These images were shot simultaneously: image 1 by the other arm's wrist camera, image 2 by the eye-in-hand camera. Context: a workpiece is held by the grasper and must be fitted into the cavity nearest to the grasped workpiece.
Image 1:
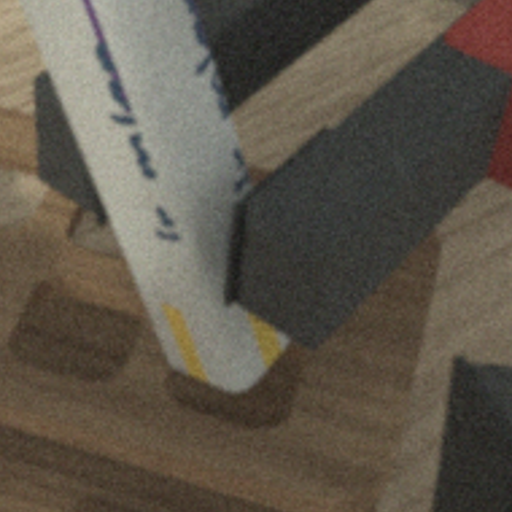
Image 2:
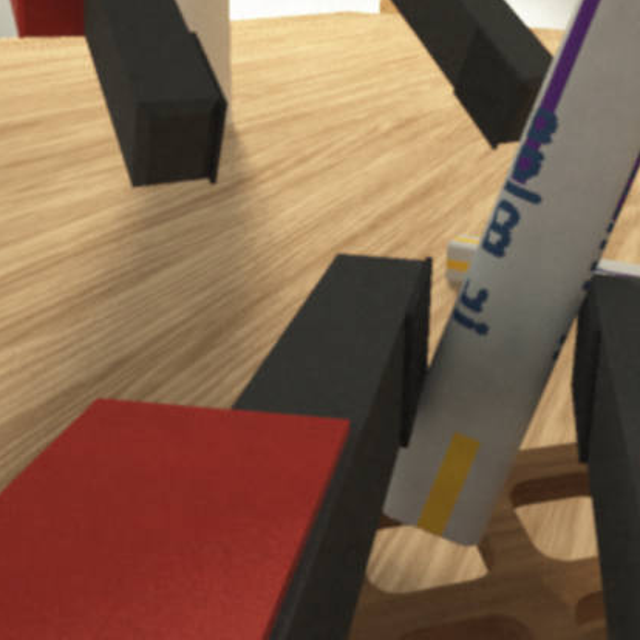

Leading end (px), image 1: (232, 343)
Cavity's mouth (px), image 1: (236, 370)
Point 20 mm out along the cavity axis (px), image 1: (248, 276)
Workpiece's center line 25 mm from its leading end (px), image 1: (184, 212)
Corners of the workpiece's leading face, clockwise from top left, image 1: (223, 293), (306, 324), (242, 398), (160, 362)
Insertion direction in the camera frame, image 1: [0.00, 0.73, 0.68]
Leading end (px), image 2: (431, 503)
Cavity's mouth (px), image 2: (423, 539)
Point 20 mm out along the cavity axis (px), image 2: (430, 416)
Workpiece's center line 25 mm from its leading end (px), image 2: (497, 346)
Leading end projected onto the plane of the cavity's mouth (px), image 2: (429, 537)
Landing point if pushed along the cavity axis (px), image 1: (229, 369)

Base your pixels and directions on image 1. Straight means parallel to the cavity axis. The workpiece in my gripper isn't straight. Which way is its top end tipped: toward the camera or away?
Away from the camera.

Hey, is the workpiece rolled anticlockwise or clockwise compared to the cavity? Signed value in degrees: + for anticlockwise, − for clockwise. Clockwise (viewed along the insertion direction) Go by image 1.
-22

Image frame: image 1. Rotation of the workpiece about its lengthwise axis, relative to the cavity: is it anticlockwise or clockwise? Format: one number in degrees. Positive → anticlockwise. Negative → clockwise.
-22

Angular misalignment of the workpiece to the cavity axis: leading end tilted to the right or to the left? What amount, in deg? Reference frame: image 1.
19° right

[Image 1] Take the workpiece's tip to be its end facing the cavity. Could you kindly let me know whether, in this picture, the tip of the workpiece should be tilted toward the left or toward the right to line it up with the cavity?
The tip should be tilted toward the left.

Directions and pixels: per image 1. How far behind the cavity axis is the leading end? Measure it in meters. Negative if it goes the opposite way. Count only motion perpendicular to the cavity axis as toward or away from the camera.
0.000

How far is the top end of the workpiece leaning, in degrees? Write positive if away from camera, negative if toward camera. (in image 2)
+7°

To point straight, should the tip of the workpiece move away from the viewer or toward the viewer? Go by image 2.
away
